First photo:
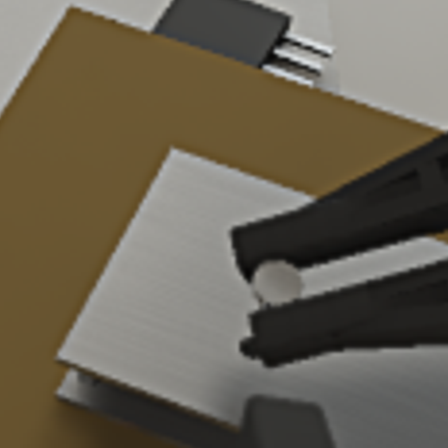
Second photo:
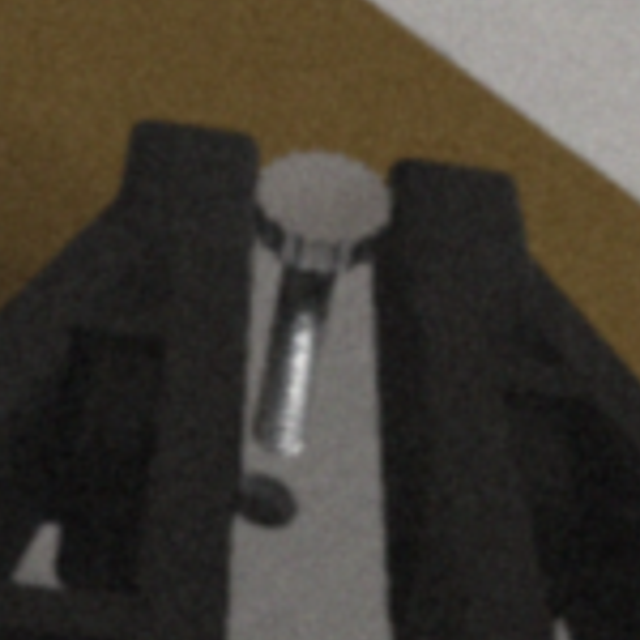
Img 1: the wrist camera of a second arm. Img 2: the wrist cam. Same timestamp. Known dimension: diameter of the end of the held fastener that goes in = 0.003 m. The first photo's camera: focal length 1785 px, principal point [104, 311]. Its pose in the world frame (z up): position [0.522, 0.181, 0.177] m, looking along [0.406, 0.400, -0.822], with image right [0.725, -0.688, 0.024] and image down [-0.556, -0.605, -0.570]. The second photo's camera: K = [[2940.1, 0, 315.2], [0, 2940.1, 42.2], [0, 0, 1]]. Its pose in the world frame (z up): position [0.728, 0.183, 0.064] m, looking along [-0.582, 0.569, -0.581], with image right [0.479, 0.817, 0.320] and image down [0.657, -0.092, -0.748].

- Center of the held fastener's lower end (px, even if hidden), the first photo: [262, 331]
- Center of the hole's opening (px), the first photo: [252, 347]
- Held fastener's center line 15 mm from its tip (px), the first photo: [275, 289]
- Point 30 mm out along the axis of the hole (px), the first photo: [272, 230]
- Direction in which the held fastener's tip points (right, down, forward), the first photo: [-0.05, 0.42, 0.91]
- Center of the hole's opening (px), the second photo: [262, 500]
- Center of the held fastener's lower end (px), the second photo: [276, 437]
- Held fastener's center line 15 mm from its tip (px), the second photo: [317, 231]
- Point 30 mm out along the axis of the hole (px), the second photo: [448, 105]
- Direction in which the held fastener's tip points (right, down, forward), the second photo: [-0.15, 0.79, 0.60]
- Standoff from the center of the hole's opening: 5.6 mm
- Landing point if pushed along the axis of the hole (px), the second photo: [245, 505]
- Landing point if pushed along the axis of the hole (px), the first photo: [258, 352]
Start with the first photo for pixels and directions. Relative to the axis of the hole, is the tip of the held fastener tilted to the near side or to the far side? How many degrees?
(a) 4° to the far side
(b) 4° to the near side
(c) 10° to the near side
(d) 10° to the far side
d
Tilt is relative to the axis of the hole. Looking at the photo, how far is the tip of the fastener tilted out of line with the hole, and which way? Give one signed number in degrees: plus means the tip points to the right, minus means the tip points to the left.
-3°
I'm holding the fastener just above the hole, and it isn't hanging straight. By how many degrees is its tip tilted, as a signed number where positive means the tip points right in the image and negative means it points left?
-3°
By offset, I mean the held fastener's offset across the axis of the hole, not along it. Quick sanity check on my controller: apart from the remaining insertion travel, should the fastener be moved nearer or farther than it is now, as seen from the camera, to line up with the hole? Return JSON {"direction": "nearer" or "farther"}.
{"direction": "farther"}
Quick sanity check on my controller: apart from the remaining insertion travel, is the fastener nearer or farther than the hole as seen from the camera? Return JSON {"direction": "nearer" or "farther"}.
{"direction": "nearer"}
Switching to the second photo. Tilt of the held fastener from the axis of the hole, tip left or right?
Right
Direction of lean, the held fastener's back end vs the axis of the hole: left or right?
Left
